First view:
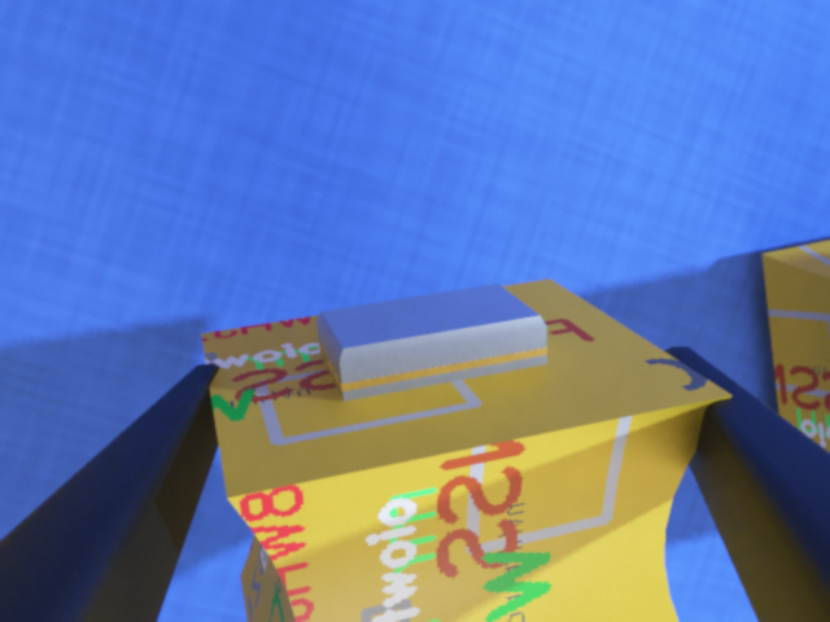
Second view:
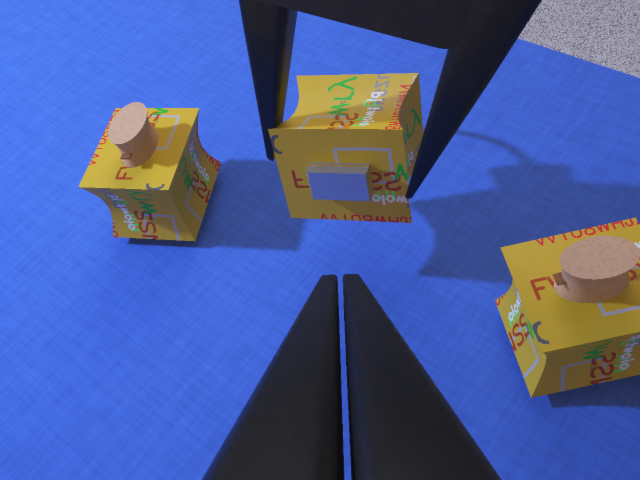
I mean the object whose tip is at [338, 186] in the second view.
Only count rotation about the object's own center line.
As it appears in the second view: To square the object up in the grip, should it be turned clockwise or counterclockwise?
clockwise
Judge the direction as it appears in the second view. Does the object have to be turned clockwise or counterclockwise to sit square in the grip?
clockwise
